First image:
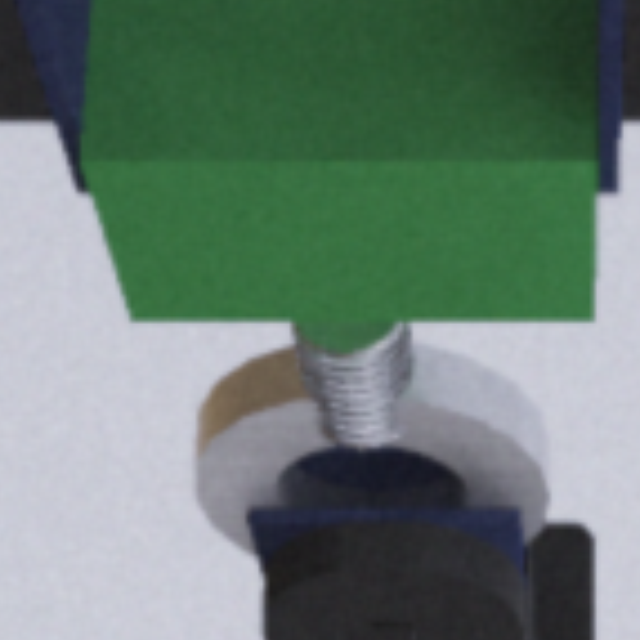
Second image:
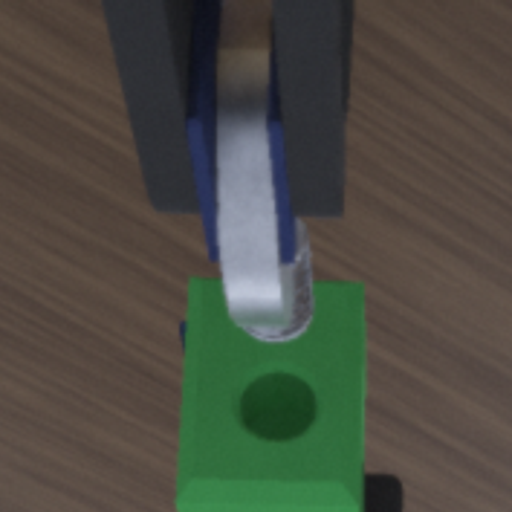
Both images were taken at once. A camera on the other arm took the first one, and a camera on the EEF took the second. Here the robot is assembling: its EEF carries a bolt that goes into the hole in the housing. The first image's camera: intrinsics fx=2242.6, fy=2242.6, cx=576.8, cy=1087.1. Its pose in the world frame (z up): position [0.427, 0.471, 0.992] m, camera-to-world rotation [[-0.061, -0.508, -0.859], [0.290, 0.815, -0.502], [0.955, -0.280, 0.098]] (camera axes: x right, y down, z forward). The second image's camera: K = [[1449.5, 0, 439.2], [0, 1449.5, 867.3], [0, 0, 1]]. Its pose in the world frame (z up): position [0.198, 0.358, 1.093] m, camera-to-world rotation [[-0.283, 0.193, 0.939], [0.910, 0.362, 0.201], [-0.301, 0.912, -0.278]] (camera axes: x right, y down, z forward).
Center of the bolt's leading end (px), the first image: [347, 304]
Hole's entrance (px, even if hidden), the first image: [413, 216]
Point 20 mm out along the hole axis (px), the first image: [433, 403]
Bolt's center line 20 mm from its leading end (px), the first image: [374, 471]
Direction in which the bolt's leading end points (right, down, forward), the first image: [0.00, -0.28, -0.96]
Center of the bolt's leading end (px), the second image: [275, 311]
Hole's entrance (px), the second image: [277, 401]
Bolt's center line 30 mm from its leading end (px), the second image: [247, 75]
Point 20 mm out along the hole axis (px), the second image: [262, 277]
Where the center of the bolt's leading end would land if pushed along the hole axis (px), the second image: [281, 361]
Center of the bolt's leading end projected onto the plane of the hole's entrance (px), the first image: [333, 219]

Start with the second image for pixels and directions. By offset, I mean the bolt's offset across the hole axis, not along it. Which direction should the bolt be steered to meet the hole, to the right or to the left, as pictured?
It should be steered to the left.

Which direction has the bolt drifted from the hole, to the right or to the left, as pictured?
It has drifted to the right.

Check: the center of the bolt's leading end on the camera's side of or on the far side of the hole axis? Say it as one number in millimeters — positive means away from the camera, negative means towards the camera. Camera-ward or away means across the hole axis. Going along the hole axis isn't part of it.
4.8

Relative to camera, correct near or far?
Near
